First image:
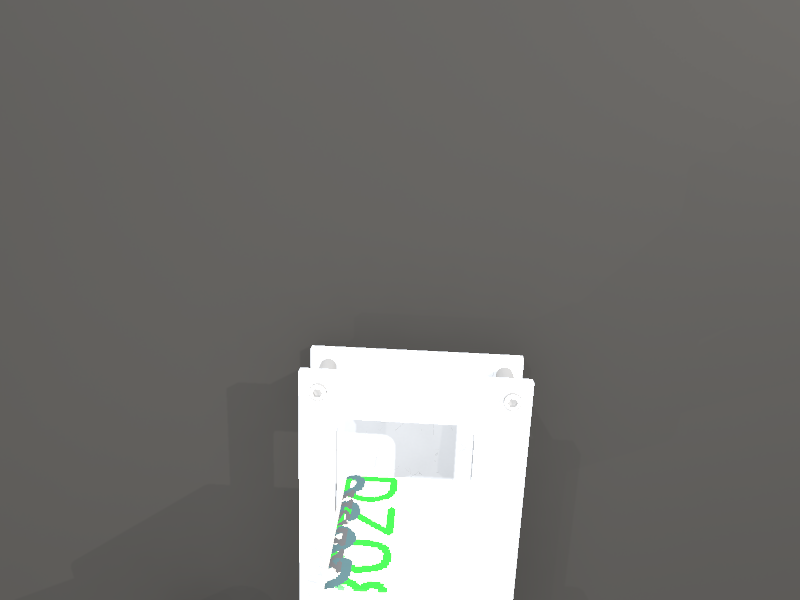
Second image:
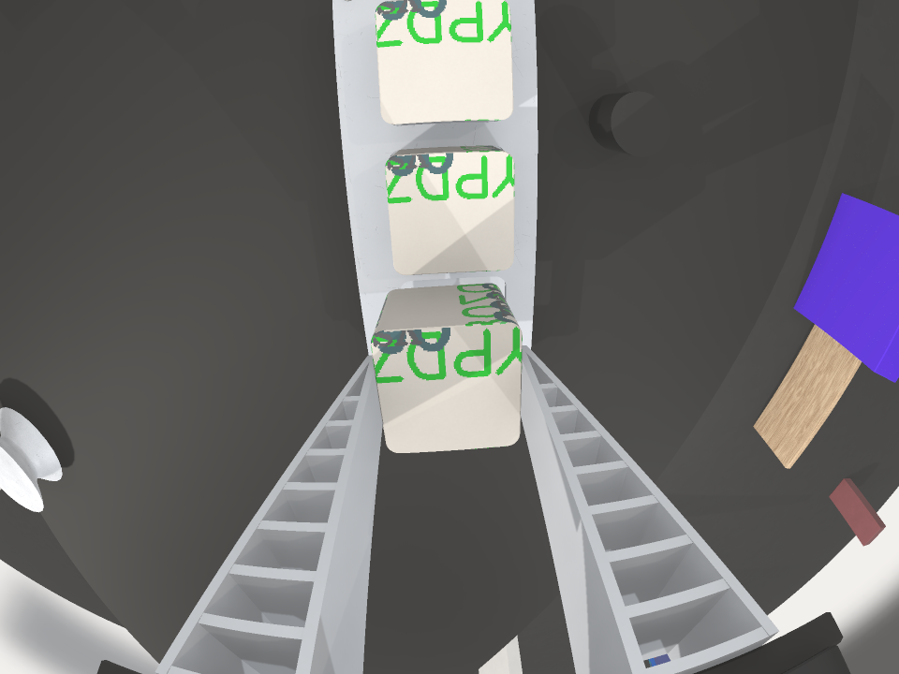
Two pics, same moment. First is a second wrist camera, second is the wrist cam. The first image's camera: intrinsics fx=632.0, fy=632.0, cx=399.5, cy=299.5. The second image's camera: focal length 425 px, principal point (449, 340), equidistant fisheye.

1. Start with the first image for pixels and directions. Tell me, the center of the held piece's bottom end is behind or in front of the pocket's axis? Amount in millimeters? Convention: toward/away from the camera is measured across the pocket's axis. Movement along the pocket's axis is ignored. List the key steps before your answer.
The first image: leading end at (413, 537), pocket at (402, 484)
The second image: leading end at (446, 339), pocket at (454, 326)
Let g be the gap along the axis, d the offset away from the first image's camera, and s the offset to the right in the first image
s ≈ 3.7 mm
In the first image it looks 12.9 mm out along the axis: 0.52 g + 0.85 d - 0.02 s = 12.9
In the second image it looks 4.1 mm out along the axis: 0.46 g - 0.88 d - 0.06 s = 4.1
Solving: g = 17.8 mm, d = 4.4 mm
Answer: 4.4 mm behind
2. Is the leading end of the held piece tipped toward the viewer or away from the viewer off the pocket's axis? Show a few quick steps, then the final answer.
If it were straight, the held piece would be seen about 36° from end-on
It's seen about 42° from end-on
Its rear end leans 42 - 36 = 6° away from the viewer, so its leading end points toward the viewer
Answer: toward
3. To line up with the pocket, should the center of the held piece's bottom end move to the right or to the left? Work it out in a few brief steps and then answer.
Leading end at (413, 537), pocket at (402, 484)
Gap along the axis ≈ 17.7 mm
Pushed straight in, it lands at (415, 498)
Its miss has a component of 12.8 px to the right
Scale that way ≈ 3.5 px/mm
Offset = 12.8 / 3.5 = 3.7 mm
Answer: left
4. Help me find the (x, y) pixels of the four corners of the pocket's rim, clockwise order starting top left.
(336, 418), (475, 426), (466, 547), (334, 539)
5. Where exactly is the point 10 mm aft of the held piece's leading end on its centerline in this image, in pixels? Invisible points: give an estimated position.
(412, 566)
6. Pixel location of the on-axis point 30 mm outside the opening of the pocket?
(398, 552)
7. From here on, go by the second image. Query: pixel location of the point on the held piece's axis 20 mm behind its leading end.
(448, 366)
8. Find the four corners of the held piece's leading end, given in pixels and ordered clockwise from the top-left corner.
(384, 289), (500, 282), (501, 384), (396, 391)
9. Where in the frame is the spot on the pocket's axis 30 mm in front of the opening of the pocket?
(459, 369)
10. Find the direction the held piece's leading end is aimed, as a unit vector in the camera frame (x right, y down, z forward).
[-0.04, -0.39, 0.92]
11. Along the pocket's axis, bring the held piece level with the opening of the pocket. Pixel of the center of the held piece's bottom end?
(444, 316)
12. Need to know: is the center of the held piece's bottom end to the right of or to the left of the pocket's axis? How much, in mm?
3.5 mm left
